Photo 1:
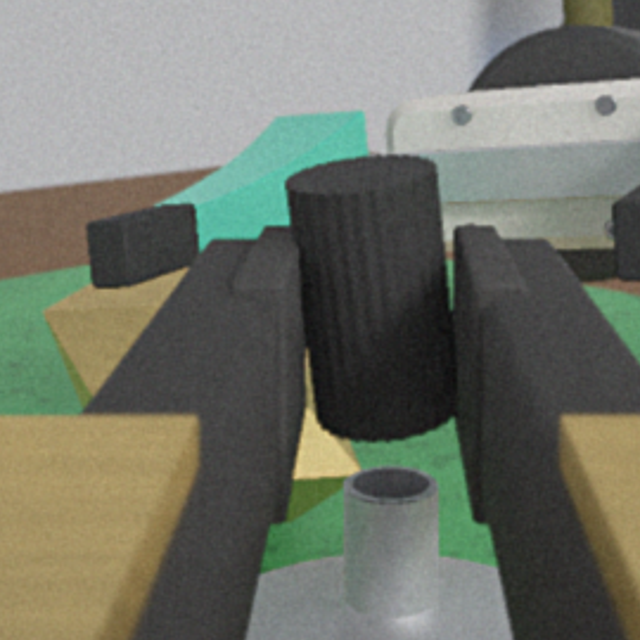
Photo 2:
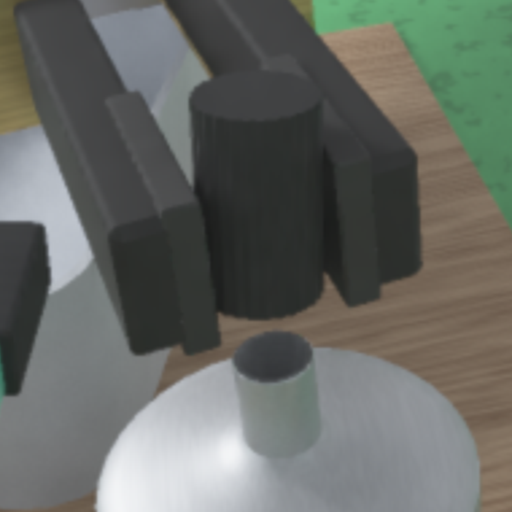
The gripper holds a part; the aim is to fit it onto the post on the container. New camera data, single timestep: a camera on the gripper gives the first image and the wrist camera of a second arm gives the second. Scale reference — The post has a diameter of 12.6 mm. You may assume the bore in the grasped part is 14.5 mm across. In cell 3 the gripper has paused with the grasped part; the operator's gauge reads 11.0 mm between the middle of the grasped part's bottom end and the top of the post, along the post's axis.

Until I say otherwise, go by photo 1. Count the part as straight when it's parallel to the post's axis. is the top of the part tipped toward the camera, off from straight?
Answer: yes
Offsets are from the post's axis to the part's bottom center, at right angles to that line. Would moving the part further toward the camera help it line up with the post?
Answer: No
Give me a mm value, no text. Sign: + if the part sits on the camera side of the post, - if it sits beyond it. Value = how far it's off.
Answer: 2.8
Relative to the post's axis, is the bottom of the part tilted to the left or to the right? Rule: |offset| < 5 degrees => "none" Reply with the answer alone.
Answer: Right
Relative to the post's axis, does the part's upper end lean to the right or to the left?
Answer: Left
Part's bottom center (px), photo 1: (388,408)
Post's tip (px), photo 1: (390,483)
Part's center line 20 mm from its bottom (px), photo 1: (370,260)
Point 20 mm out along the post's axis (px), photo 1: (391,334)
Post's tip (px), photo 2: (273,356)
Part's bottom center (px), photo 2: (262,288)
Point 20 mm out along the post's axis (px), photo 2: (259,250)
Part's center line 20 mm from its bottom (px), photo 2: (258,167)
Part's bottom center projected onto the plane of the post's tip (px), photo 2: (269,344)
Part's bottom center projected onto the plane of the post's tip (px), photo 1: (388,491)
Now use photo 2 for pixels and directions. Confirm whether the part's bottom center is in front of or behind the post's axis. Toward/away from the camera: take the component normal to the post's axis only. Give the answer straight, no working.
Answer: Behind
